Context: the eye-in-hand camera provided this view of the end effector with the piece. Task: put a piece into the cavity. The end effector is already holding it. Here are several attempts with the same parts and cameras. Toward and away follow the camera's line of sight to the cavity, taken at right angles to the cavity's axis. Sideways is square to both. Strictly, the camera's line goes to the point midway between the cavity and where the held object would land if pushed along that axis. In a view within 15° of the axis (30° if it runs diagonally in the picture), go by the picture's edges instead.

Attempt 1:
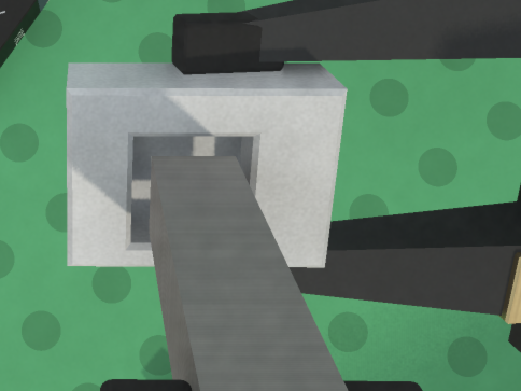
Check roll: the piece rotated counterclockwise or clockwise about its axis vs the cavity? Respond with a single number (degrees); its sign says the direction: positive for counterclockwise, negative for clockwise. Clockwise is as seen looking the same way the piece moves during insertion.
0
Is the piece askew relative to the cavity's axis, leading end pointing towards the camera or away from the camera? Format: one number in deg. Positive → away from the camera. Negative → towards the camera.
0
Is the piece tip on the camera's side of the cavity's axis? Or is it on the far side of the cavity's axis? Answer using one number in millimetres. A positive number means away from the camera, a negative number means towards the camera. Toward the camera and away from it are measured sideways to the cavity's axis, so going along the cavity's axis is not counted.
0
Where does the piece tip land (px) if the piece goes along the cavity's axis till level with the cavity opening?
(191, 193)

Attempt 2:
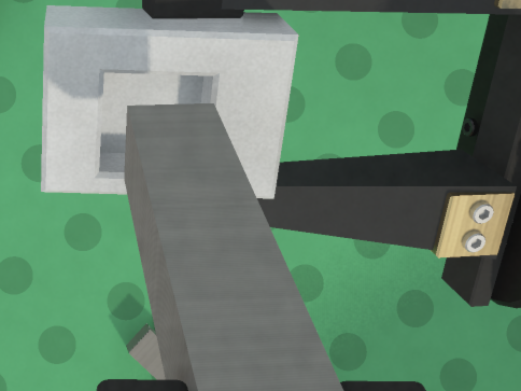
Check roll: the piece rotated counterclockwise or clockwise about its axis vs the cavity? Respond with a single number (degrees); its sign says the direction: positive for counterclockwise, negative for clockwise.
2
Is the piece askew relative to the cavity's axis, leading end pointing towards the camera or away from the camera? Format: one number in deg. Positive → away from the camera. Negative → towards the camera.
-9
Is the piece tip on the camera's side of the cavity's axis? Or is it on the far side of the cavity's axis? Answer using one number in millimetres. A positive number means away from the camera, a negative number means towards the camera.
-5
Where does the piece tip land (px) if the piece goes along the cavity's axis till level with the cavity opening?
(157, 104)

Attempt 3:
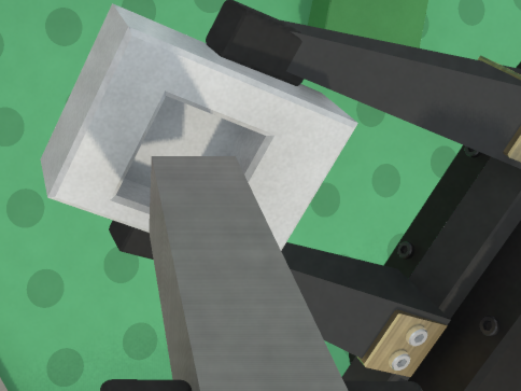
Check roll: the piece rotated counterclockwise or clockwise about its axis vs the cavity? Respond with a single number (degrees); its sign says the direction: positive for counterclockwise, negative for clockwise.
24
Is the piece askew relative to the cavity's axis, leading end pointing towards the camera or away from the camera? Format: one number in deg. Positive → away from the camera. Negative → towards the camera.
6
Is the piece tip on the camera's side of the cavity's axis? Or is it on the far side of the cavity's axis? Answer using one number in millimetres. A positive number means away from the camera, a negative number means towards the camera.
2
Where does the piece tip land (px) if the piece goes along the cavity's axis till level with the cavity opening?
(184, 180)

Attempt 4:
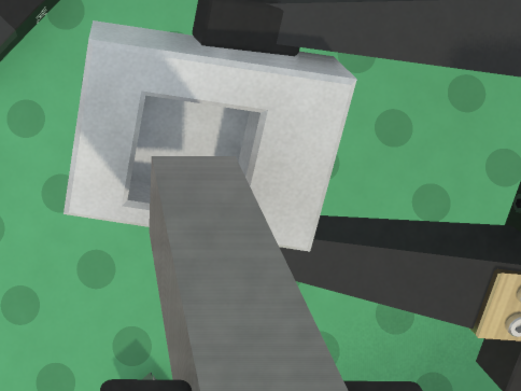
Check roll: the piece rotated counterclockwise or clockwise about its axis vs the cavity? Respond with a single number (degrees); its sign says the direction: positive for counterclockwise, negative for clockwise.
8
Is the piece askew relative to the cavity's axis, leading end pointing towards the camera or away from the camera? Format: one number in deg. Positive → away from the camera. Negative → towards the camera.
-1
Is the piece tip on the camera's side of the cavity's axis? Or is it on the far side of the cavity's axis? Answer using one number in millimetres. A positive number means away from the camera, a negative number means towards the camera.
4
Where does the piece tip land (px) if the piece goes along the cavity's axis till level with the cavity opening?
(188, 179)
